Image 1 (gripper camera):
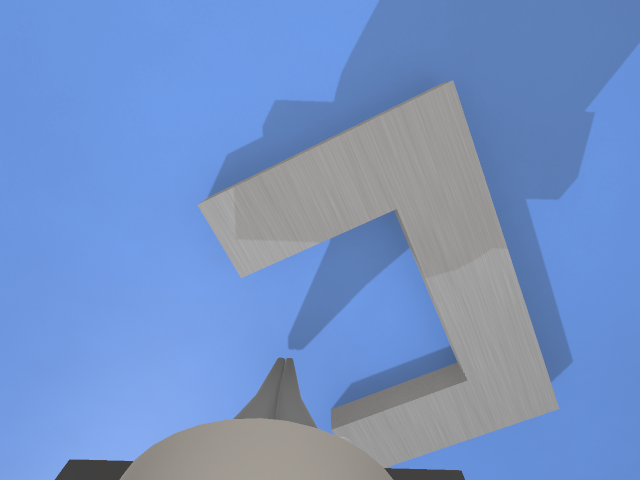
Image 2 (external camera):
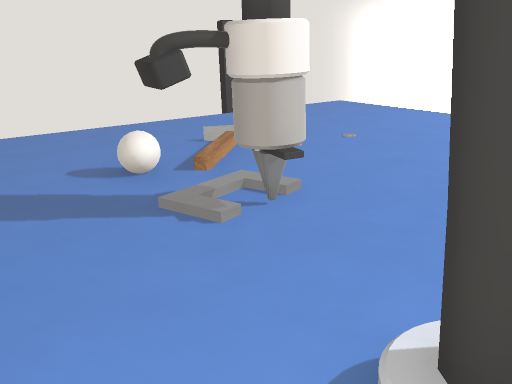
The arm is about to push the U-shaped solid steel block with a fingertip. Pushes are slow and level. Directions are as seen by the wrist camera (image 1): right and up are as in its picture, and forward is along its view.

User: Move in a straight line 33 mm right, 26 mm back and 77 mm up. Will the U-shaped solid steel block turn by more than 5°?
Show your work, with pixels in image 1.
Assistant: The push goes from (285, 363) to (384, 139).
In image 1, it goes mostly up.
The center of mass is at (416, 300).
The push's line passes left of the center of mass.
Pushing up, left of the center of mass, turns it clockwise.
Answer: Yes
